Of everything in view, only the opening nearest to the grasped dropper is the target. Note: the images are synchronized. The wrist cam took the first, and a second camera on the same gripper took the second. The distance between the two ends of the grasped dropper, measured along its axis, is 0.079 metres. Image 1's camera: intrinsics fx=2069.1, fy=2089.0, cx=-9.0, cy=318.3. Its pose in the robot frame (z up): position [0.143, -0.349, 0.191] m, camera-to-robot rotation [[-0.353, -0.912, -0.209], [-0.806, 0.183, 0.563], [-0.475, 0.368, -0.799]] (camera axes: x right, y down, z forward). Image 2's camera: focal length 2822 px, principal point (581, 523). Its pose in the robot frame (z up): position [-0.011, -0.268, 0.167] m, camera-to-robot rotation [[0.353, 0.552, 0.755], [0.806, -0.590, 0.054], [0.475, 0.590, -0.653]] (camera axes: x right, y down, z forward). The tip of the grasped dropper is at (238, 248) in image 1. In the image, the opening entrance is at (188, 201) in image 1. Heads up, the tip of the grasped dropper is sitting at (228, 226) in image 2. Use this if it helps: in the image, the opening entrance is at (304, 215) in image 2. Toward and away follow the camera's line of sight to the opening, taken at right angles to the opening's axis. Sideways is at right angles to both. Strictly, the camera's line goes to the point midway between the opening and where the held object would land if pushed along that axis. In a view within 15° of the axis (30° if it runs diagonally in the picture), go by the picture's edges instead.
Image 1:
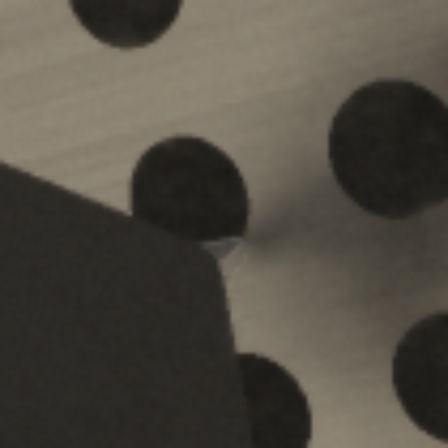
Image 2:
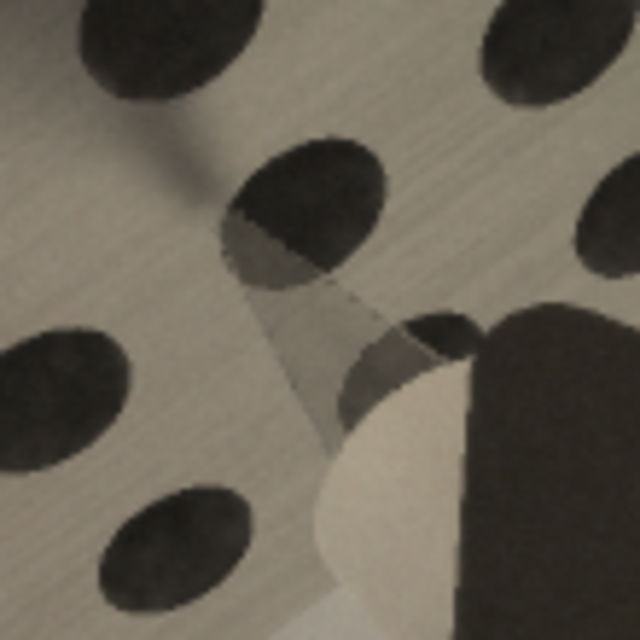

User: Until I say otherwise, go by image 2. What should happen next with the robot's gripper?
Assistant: Tilt the grasped dropper's back end 3° left, pivoting on its tip. Move the grasped dropper 4.2 mm right and 5.1 mm farther from the camera. Then slide it straight in.
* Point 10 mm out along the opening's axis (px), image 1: (137, 226)
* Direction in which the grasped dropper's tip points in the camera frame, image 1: [0.55, -0.28, 0.79]
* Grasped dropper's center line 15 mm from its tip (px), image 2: (350, 367)
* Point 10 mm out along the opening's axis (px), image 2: (379, 311)
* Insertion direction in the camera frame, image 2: [-0.51, -0.65, 0.56]
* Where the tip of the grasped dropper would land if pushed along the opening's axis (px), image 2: (217, 211)
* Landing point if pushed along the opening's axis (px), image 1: (246, 244)
